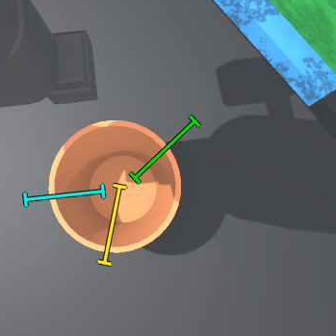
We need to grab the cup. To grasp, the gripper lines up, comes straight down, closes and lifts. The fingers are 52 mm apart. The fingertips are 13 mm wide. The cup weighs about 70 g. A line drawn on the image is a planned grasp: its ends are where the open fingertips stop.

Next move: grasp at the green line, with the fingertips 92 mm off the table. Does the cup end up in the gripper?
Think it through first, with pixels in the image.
Open fingertips: (134, 177) and (194, 121)
Way in: clear.
Between the pads: nothing. They close 3 mm short of it.
Answer: No
